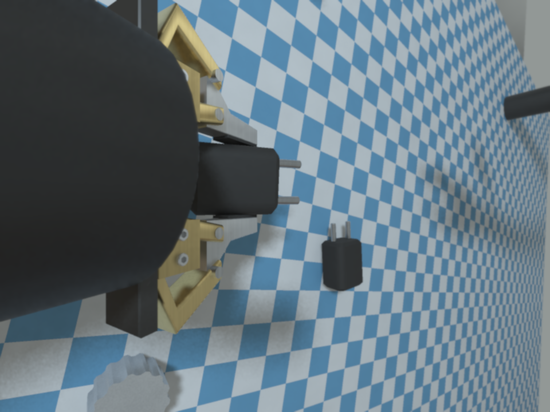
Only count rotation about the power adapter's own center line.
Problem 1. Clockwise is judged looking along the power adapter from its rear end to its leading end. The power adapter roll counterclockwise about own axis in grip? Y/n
no
